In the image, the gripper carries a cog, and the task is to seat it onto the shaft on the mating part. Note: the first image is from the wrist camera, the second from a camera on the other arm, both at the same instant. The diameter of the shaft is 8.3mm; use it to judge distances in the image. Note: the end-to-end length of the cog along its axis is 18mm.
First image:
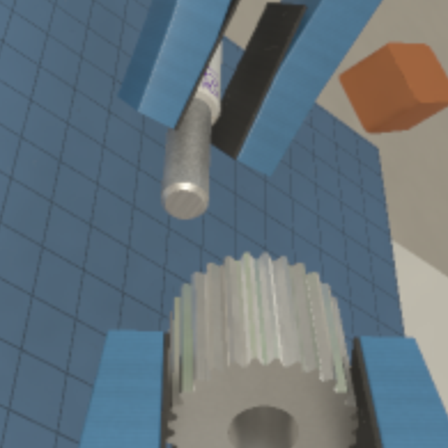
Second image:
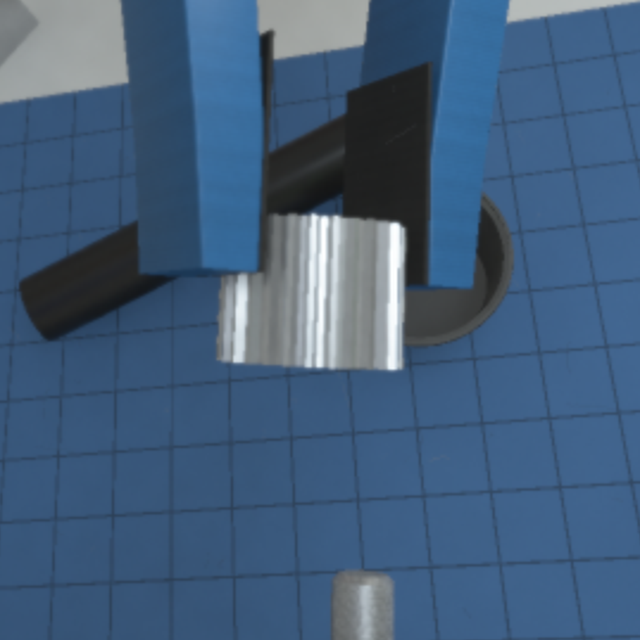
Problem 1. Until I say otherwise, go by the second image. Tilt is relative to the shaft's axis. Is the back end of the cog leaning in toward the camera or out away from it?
toward

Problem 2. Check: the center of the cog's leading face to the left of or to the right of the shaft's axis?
Left

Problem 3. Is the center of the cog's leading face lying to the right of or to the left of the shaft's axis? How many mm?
Left, 7.6 mm

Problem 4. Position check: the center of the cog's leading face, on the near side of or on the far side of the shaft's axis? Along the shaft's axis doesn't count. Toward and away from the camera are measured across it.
Near side
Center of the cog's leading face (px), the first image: (254, 321)
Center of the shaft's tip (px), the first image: (184, 204)
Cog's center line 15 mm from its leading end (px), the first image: (261, 409)
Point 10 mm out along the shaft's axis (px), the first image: (181, 248)
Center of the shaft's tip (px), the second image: (362, 573)
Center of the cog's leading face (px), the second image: (308, 364)
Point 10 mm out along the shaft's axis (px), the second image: (363, 495)
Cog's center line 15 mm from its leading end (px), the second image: (312, 251)
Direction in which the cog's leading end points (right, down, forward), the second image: [-0.04, 0.98, -0.17]
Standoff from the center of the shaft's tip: 26.7 mm
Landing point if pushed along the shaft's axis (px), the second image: (303, 580)
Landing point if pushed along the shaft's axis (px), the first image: (251, 191)
